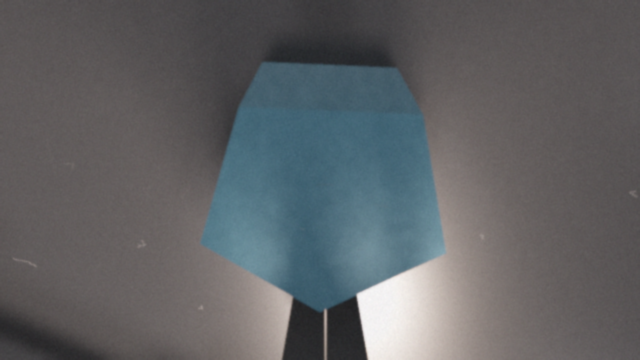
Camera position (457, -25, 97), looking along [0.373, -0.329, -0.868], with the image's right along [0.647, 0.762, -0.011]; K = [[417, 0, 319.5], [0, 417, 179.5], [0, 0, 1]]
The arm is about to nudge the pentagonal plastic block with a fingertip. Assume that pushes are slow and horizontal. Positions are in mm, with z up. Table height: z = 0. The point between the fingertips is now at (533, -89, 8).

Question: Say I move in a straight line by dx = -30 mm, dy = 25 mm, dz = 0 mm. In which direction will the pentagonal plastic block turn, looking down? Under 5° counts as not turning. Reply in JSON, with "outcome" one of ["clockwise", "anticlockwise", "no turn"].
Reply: {"outcome": "no turn"}

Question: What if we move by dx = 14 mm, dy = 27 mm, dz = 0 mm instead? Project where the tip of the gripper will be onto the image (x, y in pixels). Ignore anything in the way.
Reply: (424, 306)

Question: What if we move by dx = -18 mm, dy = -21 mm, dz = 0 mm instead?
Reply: (234, 320)
